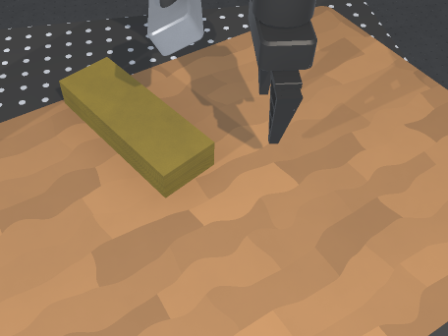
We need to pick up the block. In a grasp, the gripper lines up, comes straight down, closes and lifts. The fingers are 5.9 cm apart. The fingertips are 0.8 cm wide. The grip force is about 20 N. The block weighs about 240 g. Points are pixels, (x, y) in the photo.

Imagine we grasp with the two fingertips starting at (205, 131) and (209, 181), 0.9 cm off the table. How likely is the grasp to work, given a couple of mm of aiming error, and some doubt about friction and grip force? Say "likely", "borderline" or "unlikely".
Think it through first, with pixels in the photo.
Way in: clear.
The fingers overlap it by 2.0 cm from their tips.
They meet a corner or a slope.
That's too steep for friction to hold.
Answer: unlikely
